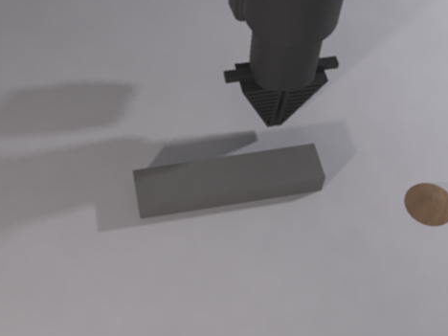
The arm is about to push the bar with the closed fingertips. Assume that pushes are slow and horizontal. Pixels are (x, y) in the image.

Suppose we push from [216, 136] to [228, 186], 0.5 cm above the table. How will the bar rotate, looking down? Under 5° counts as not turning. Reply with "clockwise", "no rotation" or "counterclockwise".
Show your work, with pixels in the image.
In the image, it goes mostly down.
The center of mass is at [228, 180].
The push's line passes through the center of mass.
Pushing down, through the center of mass, slides it with almost no turn.
Answer: no rotation
